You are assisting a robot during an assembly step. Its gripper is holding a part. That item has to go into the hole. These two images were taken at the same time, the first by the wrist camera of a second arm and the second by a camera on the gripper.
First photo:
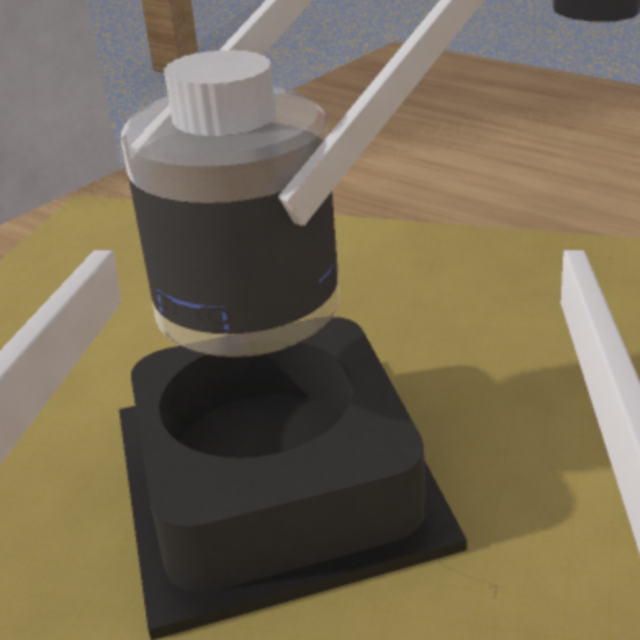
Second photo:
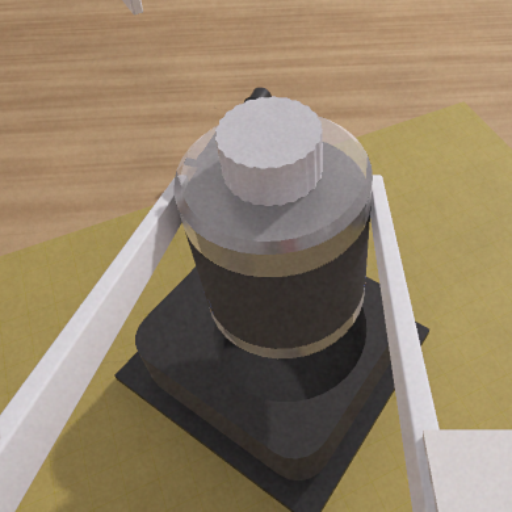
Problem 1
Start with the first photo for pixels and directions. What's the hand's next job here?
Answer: It's lined up and straight, so slide it straight in.
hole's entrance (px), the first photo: [257, 393]
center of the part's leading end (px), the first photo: [249, 308]
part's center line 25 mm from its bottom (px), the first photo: [238, 223]
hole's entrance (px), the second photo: [290, 326]
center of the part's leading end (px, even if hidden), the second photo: [287, 289]
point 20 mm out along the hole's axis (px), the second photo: [286, 295]
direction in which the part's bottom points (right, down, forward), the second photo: [0.00, 0.66, 0.75]
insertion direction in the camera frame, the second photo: [0.00, 0.66, 0.75]
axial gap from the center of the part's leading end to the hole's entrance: 26.5 mm
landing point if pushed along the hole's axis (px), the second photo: [292, 331]
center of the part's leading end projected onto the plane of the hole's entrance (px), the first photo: [260, 389]
